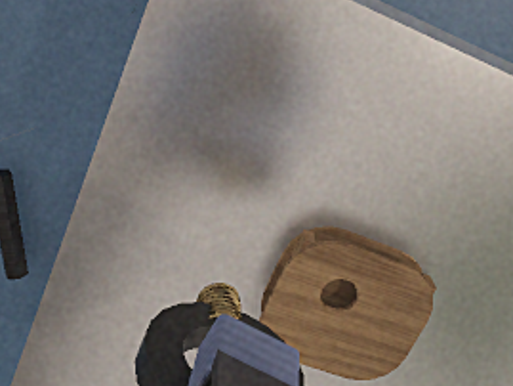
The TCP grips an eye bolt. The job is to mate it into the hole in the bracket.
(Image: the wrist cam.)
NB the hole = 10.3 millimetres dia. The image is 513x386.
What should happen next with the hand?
Swing the eye bolt's back end 5 degrees left and 3 degrees to the near side, pivoting on its leading end. Move the eye bolt 30.2 mm right and 17.7 mm to the far side. Then guide it straight in.

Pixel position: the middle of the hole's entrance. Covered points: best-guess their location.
(339, 296)

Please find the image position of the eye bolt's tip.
(218, 299)

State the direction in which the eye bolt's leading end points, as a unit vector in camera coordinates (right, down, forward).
[-0.16, -0.41, 0.90]

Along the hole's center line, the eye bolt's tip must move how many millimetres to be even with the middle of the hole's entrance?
23.6 mm

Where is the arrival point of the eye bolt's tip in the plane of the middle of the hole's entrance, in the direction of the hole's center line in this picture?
(223, 248)
